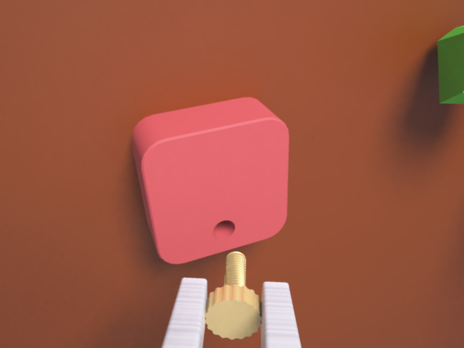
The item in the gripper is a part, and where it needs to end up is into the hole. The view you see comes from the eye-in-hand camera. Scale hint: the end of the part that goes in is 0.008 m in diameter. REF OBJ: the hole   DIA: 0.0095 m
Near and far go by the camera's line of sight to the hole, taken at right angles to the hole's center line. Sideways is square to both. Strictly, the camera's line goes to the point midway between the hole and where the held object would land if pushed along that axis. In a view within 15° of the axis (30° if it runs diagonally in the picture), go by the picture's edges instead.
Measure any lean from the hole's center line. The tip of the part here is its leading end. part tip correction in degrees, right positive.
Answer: -20.5
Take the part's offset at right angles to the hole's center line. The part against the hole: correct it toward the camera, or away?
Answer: toward the camera
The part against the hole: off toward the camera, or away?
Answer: away
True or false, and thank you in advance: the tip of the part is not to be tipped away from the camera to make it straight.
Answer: True
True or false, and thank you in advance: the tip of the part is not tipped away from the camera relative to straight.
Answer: False
